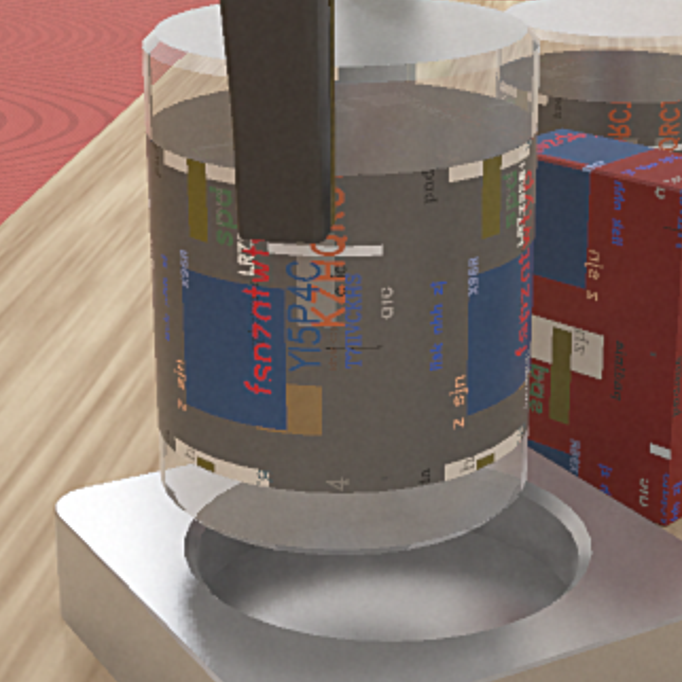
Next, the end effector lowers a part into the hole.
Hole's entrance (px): (387, 538)
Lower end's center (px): (343, 476)
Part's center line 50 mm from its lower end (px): (341, 197)
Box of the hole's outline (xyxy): [195, 460, 579, 634]
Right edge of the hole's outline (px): (578, 538)
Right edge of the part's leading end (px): (514, 476)
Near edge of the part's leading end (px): (341, 555)
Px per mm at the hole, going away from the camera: 2.6
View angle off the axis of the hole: 63°
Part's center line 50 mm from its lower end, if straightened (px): (341, 197)
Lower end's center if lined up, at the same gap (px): (387, 484)
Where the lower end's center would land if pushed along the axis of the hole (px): (343, 529)
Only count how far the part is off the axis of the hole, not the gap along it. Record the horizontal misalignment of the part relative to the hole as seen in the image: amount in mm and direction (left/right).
7 mm left
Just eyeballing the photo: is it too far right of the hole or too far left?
It's too far left.
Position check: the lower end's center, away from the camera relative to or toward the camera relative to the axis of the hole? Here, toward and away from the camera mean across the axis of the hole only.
Away
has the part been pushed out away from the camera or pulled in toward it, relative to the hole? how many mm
pushed out away from the camera, 3 mm
